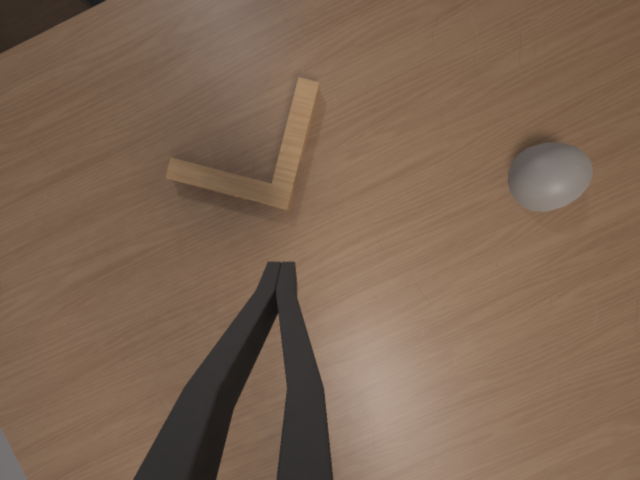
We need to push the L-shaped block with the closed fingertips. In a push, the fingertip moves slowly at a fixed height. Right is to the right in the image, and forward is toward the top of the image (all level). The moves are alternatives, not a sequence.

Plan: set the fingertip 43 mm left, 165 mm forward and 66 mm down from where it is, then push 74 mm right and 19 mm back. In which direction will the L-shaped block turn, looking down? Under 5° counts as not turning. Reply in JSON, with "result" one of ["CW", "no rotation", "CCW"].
{"result": "CW"}

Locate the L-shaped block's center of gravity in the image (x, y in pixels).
(260, 162)

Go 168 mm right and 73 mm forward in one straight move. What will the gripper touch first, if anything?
Nothing

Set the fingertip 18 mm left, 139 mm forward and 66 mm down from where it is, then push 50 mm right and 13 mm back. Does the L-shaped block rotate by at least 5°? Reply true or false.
true

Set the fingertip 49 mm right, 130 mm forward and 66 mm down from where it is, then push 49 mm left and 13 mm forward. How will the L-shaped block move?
It slides, and turns counterclockwise by about 15° (seen from above).

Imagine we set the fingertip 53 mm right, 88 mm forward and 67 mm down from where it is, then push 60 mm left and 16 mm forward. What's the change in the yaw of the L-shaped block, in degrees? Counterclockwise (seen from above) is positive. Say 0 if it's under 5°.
12

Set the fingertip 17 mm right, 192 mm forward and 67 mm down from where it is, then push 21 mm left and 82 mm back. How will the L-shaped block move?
It slides, and turns clockwise by about 10° (seen from above).

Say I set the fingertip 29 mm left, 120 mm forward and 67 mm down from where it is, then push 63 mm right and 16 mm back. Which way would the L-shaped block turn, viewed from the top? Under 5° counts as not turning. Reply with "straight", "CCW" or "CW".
CW
